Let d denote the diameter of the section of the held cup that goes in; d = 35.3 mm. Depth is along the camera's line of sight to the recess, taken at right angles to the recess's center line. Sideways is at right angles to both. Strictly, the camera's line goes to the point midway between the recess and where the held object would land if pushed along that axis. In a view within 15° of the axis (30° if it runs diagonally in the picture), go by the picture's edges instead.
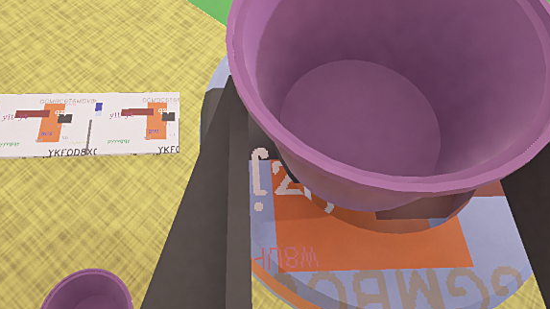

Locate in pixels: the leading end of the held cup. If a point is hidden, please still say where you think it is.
(357, 126)
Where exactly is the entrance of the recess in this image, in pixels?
(373, 124)
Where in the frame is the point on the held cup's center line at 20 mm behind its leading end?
(371, 79)
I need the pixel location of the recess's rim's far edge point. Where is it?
(407, 53)
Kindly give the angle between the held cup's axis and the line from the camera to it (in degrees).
26
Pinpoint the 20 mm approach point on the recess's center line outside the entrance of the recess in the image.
(399, 75)
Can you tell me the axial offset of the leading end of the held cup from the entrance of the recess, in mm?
4.7
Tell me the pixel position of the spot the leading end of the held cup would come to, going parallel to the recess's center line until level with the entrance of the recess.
(352, 136)
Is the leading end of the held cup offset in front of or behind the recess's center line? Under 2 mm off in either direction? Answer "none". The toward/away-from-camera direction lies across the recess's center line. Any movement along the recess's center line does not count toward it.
in front
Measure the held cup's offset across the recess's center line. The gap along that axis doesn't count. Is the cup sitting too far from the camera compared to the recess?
No
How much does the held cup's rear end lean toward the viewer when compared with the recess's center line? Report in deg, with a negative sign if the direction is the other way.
5
